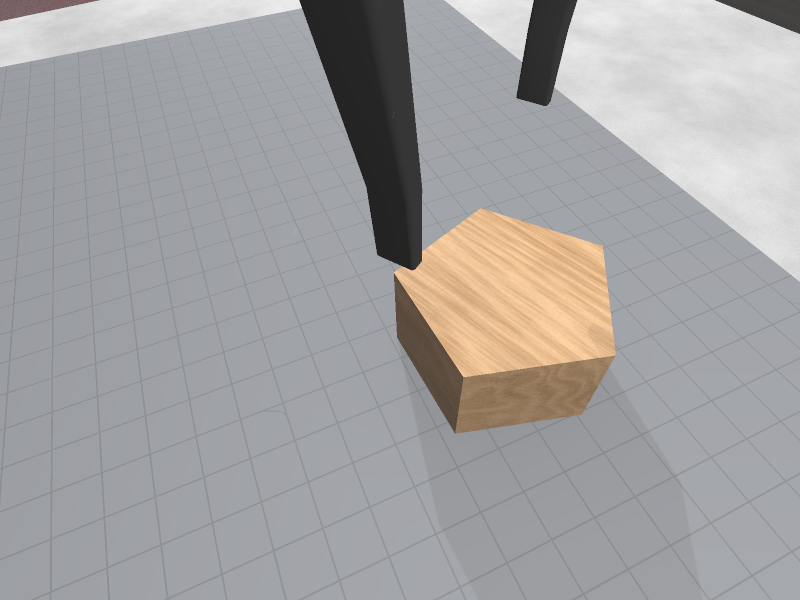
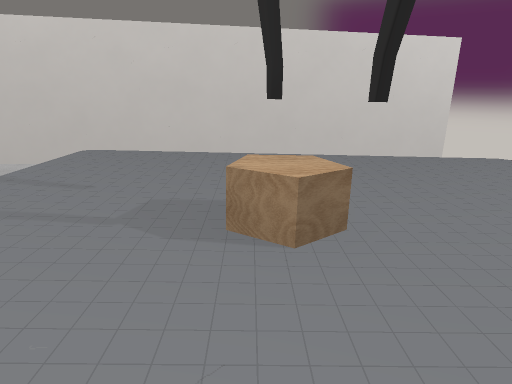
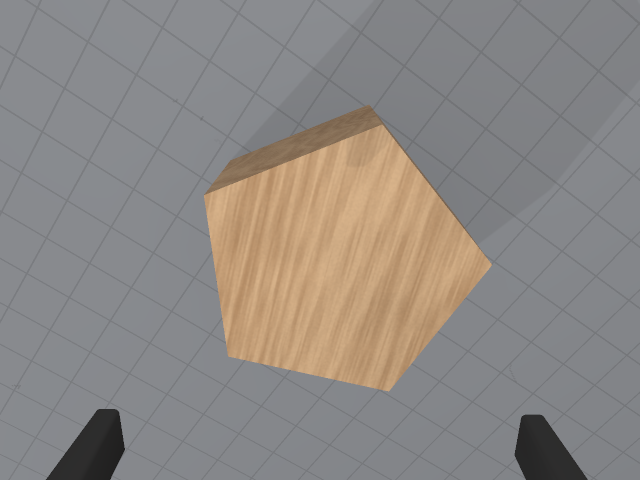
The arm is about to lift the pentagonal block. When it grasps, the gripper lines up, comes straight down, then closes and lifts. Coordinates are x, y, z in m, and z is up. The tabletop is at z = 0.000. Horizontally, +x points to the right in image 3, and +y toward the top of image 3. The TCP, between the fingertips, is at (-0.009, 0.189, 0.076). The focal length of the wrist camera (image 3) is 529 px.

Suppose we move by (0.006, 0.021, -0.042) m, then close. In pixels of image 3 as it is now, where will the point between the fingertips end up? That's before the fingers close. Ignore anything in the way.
(342, 255)

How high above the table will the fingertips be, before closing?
0.034 m

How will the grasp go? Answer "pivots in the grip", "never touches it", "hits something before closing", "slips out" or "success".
success
